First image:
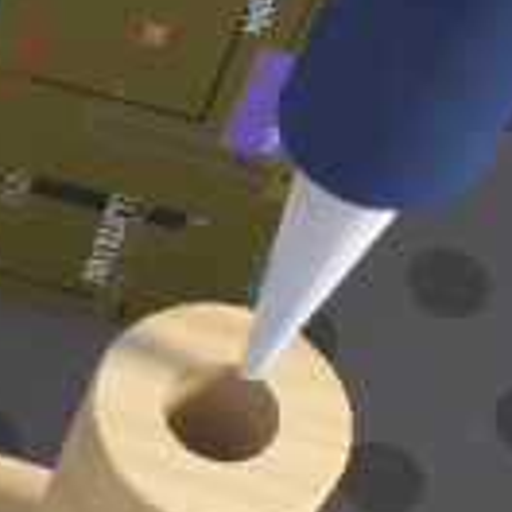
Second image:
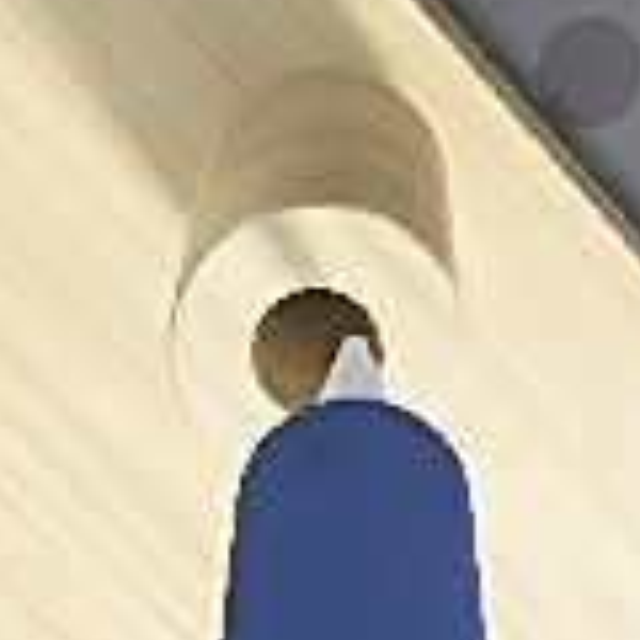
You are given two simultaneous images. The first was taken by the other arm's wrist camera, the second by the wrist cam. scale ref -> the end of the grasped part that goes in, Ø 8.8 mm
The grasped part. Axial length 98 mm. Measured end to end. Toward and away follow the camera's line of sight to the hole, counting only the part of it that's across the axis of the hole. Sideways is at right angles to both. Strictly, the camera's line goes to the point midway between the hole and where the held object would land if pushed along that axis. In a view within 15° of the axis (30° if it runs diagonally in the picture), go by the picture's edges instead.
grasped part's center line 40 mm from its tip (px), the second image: (353, 584)
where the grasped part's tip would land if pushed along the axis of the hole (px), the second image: (354, 337)
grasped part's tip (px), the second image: (354, 348)
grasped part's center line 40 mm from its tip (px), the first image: (442, 11)
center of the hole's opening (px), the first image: (221, 411)
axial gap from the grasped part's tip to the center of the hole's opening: 2 mm
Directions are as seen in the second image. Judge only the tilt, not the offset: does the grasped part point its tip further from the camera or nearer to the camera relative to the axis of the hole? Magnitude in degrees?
0°
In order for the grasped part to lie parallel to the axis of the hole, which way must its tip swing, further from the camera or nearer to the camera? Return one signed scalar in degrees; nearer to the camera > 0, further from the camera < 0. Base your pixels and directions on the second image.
0
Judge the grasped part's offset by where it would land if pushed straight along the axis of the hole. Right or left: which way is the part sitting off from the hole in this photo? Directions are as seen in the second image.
right
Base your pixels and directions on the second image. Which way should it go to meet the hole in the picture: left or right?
Left
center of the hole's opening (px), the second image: (317, 354)
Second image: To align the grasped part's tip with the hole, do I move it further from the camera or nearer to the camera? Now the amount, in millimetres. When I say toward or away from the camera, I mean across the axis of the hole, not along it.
further, 1 mm
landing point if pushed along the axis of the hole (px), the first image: (240, 387)
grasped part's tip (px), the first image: (249, 371)
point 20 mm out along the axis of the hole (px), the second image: (312, 458)
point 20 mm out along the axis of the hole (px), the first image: (302, 260)
